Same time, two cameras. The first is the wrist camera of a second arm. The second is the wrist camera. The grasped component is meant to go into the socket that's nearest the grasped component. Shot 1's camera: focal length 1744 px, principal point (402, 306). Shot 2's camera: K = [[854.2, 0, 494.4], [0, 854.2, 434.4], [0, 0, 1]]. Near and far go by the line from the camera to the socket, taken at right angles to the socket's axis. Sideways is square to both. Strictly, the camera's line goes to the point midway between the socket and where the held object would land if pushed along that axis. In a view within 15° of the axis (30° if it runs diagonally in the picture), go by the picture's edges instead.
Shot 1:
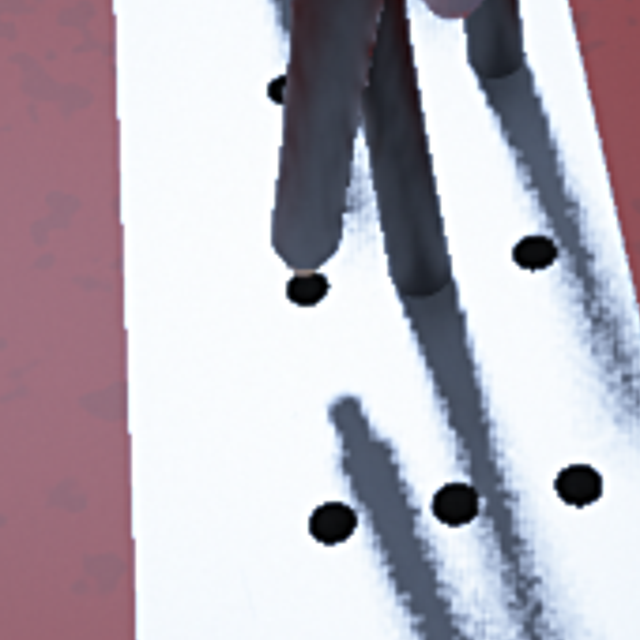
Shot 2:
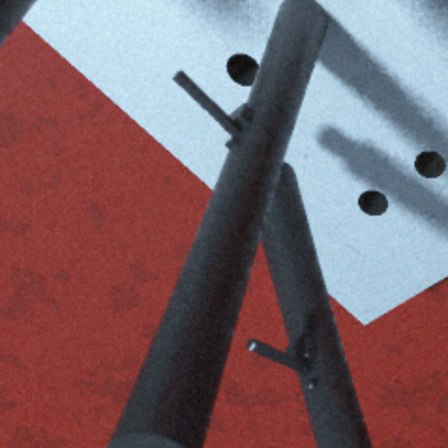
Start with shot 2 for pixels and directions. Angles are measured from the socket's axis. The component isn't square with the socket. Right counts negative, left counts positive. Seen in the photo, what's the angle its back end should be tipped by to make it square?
21°
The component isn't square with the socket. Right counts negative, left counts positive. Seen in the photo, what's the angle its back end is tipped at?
-21°
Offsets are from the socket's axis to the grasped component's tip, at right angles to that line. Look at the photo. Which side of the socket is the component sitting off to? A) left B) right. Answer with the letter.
B
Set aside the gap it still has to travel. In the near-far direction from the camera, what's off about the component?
It's too far from the camera.
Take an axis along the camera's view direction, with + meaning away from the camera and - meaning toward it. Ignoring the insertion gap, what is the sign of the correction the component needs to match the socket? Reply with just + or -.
-
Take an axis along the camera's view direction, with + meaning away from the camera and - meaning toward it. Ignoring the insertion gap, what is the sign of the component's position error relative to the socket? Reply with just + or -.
+
